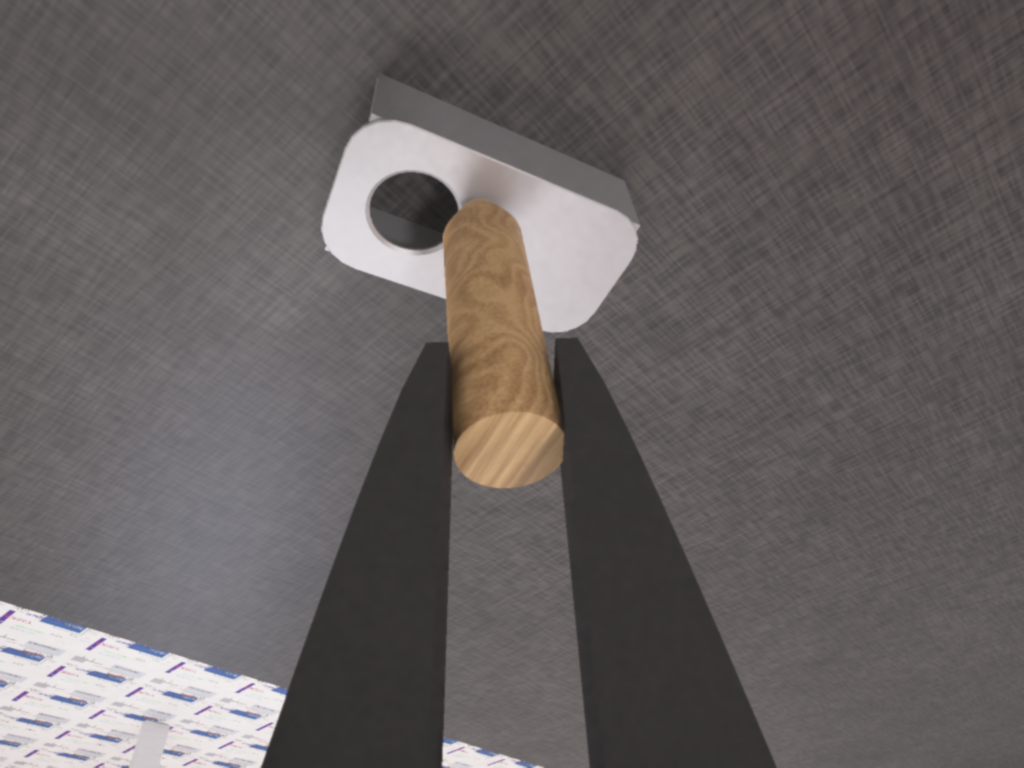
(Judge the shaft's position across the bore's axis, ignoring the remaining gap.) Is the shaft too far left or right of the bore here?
right
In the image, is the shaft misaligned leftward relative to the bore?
No
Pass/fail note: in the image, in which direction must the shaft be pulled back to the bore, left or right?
Left
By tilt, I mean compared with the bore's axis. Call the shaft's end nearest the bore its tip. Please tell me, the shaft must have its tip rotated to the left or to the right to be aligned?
To the right.
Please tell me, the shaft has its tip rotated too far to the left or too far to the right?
Too far to the left.
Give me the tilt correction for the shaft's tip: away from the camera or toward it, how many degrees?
Toward the camera, 2.2°
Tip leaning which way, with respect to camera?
Away from the camera.
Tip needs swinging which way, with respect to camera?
Toward the camera.
